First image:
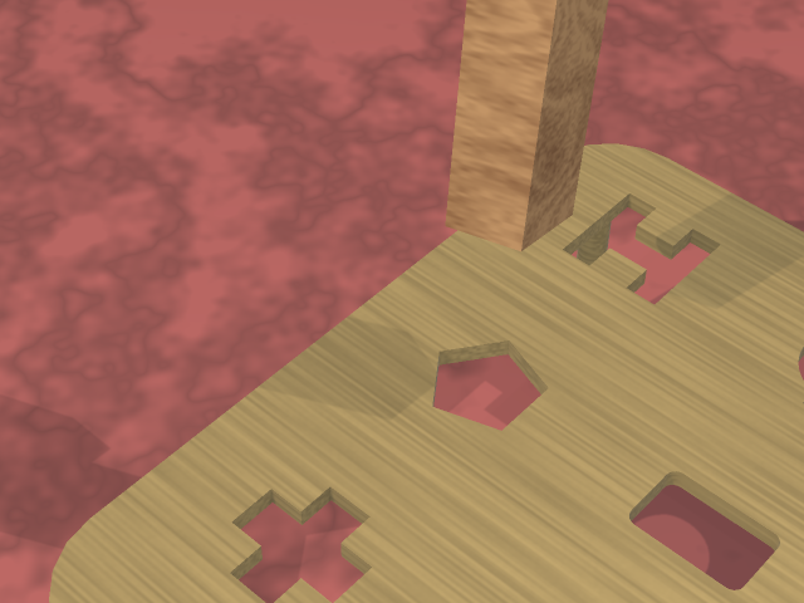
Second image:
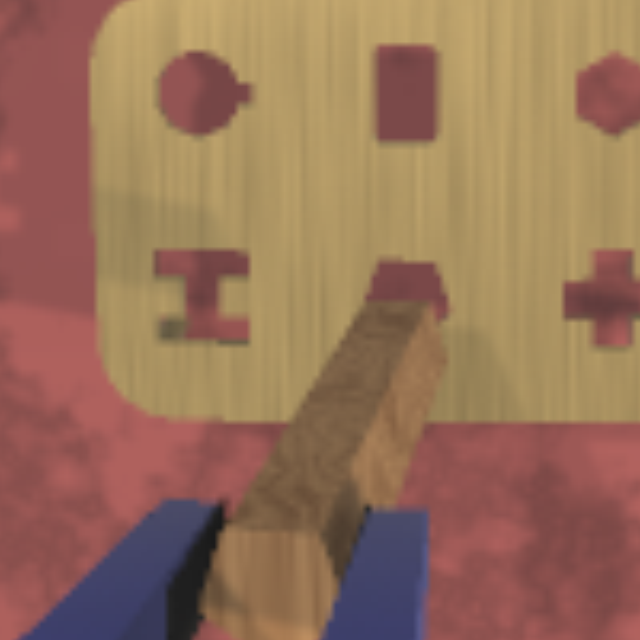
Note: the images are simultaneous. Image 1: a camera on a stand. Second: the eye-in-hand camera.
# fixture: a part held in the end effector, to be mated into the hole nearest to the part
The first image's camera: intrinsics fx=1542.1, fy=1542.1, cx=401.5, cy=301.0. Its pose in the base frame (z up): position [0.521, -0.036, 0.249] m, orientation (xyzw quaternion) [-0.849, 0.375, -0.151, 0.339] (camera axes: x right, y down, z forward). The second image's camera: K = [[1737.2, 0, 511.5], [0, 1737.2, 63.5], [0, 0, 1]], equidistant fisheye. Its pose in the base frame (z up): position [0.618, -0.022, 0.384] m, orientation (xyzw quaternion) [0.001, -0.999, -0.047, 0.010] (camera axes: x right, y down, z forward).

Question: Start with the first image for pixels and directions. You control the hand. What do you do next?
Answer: Tilt the part's rear end 3° left and 4° towards the camera, pivoting on its tip. Move the part 0.8 mm left and 0.6 mm away from the camera. Then guide it straight in.
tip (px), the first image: (504, 206)
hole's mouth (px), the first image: (486, 382)
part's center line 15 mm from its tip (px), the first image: (517, 105)
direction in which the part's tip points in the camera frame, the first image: [-0.05, 0.73, 0.68]
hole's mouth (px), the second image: (406, 299)
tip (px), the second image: (397, 342)
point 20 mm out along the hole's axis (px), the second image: (401, 327)
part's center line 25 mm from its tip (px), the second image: (375, 386)
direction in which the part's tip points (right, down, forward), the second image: [0.06, -0.10, 0.99]
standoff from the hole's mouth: 33.5 mm
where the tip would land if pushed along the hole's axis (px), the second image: (406, 293)
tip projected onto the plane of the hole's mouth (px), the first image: (491, 386)
